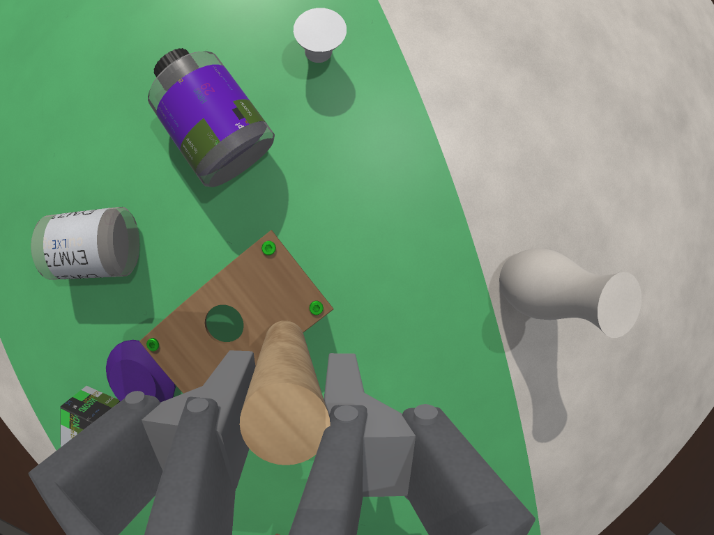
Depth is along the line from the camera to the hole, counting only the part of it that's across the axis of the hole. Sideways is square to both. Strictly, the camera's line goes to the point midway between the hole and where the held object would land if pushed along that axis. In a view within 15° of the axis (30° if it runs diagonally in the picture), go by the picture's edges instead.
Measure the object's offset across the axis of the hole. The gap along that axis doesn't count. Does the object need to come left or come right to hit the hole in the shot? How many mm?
Left, 26.5 mm
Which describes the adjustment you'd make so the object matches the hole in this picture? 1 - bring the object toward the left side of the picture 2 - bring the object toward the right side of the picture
1
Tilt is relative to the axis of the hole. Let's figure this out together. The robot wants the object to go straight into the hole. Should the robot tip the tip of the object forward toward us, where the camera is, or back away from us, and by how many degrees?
Forward toward us, 8.0 degrees.
